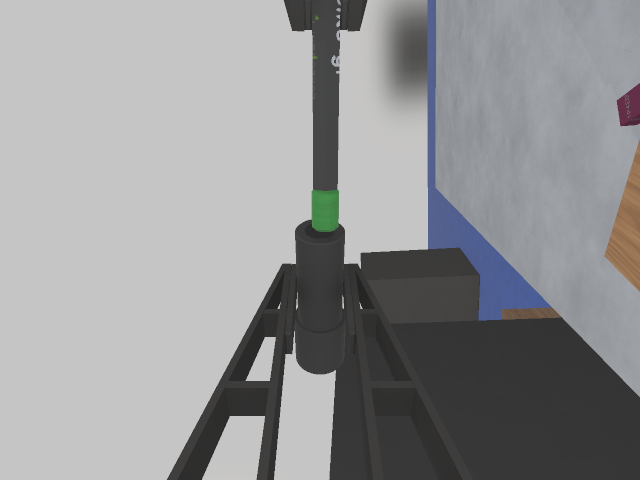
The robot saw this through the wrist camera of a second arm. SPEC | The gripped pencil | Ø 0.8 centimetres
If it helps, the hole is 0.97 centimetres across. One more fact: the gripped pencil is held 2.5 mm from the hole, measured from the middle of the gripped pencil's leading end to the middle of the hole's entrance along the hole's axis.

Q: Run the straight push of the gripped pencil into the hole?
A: No. Swing the gripped pencil's back end 12.4° toward the camera, pivoting on its leading end. Move the gripped pencil 1.6 mm left and 3.2 mm away from the camera. Then guide it straight in.
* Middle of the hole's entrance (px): (320, 230)
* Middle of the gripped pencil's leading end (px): (325, 228)
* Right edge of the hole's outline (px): (335, 230)
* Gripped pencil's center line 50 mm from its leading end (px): (325, 45)
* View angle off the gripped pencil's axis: 71.1°
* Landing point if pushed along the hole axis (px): (325, 235)
